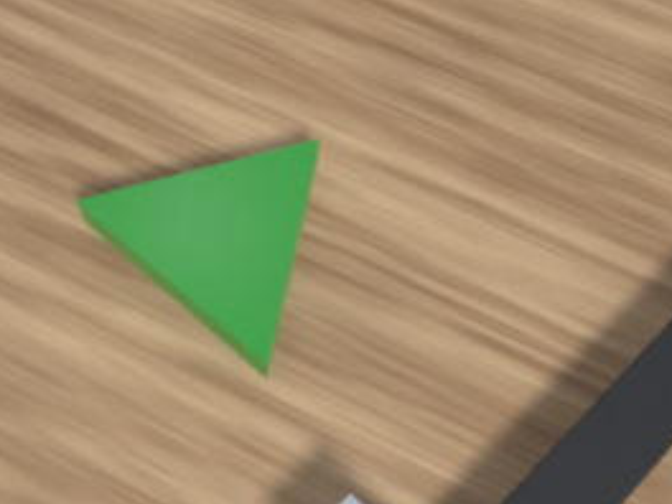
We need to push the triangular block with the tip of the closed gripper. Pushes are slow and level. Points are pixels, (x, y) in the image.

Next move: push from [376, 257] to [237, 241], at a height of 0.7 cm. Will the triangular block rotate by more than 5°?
No.
